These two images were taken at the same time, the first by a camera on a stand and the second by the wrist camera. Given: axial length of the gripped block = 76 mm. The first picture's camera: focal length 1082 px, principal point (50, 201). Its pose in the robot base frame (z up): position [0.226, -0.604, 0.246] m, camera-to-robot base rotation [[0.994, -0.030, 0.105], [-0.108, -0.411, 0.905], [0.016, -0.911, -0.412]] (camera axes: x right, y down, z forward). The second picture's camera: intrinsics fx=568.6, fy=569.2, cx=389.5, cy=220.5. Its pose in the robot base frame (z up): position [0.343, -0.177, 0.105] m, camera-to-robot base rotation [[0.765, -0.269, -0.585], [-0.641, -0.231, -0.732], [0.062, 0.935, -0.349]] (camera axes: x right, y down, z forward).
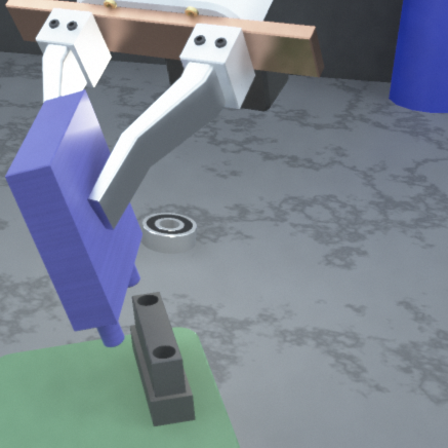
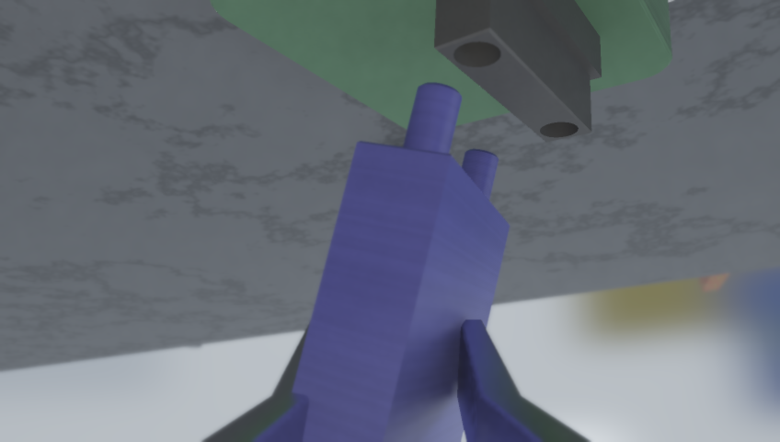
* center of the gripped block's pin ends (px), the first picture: (123, 310)
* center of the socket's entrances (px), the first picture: (155, 325)
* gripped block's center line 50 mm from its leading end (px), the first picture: (74, 195)
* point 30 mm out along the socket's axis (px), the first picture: (147, 252)
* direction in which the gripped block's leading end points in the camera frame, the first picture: [0.36, 0.84, 0.41]
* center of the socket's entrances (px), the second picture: (522, 97)
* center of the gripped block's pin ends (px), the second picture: (464, 126)
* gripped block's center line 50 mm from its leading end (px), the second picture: (405, 372)
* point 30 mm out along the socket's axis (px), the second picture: (522, 244)
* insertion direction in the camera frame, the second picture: [0.06, -0.96, 0.26]
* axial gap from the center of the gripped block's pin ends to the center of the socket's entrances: 5.6 mm
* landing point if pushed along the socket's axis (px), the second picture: (465, 101)
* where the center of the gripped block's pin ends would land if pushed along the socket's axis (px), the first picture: (124, 323)
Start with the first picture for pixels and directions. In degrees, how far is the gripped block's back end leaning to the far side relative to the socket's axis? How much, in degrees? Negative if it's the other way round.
-1.2
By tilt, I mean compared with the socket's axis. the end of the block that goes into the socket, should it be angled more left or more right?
left
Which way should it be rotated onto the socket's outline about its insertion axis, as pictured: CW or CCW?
CCW
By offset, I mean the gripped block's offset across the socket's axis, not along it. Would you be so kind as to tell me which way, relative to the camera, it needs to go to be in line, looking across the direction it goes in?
Toward the camera
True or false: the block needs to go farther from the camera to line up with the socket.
False
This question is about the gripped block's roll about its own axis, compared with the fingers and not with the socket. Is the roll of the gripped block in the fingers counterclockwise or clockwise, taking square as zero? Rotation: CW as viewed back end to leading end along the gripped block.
counterclockwise
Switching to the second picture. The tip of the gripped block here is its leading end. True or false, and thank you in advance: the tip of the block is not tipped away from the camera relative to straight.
True
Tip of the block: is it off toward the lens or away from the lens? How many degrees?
Toward the lens, 6.5°
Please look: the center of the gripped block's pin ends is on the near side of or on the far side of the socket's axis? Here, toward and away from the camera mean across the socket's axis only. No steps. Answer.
far side
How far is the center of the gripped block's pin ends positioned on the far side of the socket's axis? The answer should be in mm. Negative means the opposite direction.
1.4
